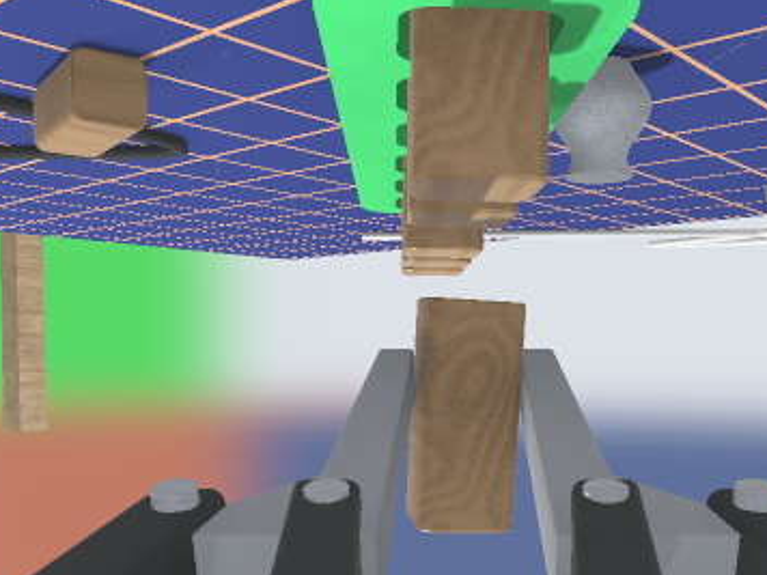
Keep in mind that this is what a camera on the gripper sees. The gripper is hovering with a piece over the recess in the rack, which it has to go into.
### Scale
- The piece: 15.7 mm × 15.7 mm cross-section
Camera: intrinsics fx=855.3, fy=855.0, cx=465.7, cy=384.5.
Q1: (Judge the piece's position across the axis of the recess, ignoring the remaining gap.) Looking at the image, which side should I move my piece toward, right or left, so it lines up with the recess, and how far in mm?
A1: Left, 3 mm
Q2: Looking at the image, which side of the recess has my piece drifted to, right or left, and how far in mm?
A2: Right, 3 mm
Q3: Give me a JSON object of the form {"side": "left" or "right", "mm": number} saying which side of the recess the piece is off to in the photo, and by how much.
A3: {"side": "right", "mm": 3}
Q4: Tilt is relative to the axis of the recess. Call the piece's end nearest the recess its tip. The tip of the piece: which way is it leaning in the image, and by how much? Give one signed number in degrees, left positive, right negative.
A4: -3°
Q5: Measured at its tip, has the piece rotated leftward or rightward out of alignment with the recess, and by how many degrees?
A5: Rightward, 3°
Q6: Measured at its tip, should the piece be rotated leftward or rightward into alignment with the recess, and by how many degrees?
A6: Leftward, 3°
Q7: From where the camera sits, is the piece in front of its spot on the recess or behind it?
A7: in front
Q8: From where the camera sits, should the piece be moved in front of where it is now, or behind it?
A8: behind
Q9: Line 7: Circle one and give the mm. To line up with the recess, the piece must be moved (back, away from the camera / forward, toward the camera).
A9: Back, away from the camera, 12 mm
